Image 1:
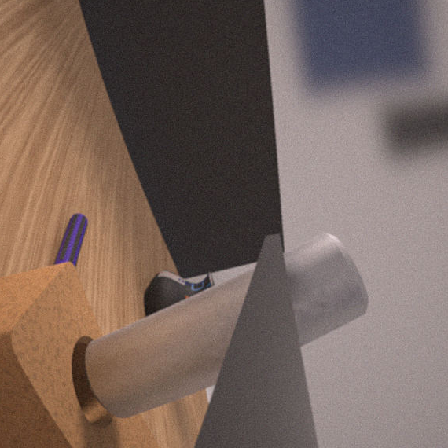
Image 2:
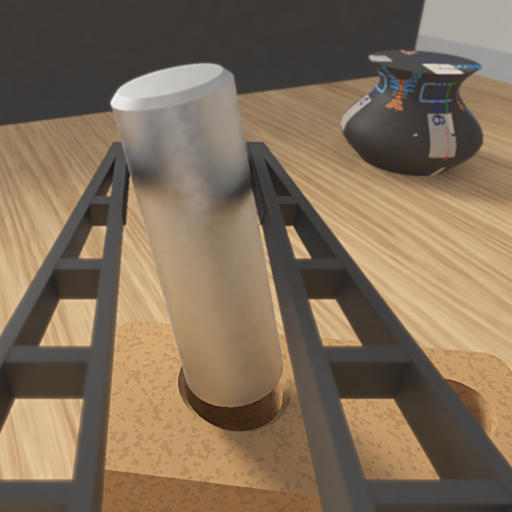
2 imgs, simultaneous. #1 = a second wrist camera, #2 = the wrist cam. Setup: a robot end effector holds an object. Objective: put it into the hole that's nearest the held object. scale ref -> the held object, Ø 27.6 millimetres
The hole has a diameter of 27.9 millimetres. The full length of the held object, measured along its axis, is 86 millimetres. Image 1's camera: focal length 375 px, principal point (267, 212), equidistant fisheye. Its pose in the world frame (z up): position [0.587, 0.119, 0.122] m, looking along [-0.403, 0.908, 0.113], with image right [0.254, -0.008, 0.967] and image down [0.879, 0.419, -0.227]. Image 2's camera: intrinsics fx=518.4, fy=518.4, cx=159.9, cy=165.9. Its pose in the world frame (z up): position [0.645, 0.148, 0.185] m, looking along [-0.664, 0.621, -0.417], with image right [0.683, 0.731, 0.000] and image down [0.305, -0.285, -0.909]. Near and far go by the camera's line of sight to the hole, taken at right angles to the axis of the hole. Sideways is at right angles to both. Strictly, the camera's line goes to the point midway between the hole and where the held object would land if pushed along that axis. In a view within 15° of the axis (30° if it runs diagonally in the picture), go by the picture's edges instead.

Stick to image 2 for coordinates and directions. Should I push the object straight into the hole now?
No. Tilt the object's back end 13° right, pivoting on its tip. Then slide it straight in.

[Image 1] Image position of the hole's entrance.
(94, 382)

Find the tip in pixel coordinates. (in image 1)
(106, 380)

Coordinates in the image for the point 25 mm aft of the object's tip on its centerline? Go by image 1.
(171, 354)

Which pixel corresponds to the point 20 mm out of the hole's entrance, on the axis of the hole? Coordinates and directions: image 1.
(150, 373)

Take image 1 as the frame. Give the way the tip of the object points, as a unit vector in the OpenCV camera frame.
[-0.90, 0.43, -0.05]

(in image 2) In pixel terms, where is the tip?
(234, 371)

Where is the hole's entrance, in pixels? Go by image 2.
(233, 383)

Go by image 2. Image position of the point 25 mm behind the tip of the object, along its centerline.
(218, 300)

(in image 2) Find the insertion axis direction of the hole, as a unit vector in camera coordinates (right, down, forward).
[0.00, 0.91, 0.42]

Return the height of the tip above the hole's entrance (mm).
5

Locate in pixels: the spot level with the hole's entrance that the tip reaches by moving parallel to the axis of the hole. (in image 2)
(233, 383)

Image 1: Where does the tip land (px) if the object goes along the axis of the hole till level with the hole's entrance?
(94, 382)
